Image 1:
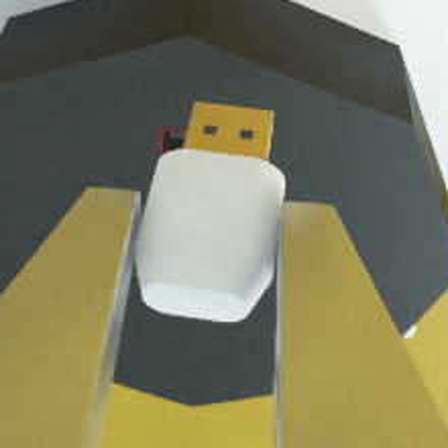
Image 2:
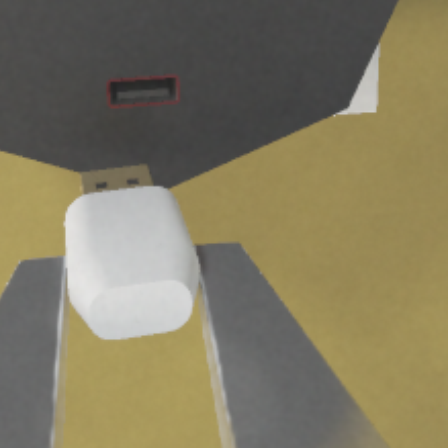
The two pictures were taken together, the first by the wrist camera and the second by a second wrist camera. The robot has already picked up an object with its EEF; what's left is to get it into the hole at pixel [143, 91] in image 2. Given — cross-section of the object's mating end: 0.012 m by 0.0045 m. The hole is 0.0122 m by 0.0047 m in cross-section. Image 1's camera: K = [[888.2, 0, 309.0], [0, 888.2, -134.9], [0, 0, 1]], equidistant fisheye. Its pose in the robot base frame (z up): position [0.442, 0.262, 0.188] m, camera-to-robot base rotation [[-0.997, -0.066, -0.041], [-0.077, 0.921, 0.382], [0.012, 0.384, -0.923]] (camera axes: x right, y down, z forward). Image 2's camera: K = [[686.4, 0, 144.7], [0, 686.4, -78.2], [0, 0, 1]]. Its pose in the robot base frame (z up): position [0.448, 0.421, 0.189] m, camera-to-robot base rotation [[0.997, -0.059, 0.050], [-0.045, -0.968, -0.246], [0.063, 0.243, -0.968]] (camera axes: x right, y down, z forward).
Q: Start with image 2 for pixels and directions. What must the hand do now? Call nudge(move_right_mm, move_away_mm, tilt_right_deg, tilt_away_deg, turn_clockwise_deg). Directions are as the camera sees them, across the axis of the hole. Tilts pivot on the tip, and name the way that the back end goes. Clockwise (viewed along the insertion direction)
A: nudge(6.3, -12.6, -5, 7, 0)
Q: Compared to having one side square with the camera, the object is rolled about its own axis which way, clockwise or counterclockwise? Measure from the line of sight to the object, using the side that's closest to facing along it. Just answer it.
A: Clockwise
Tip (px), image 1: (233, 115)
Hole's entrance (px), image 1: (197, 143)
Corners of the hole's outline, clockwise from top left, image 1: (160, 130), (234, 135), (233, 156), (161, 151)
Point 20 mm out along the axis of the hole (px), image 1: (185, 229)
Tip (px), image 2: (114, 179)
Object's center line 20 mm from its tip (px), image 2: (127, 245)
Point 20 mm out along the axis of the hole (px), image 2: (151, 153)
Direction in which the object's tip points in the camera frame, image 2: [-0.14, -0.12, 0.98]
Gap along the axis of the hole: 7.5 mm
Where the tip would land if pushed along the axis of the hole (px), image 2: (113, 155)
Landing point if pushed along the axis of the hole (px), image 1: (236, 86)
